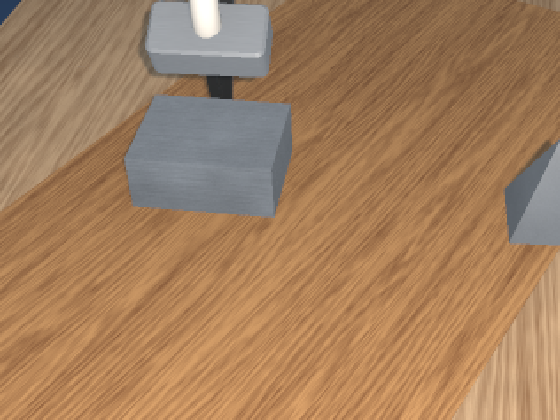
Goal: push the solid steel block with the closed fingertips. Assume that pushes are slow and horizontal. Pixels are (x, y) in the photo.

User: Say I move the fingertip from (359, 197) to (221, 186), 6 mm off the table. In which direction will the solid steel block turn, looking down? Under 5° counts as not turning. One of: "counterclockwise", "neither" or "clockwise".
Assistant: clockwise
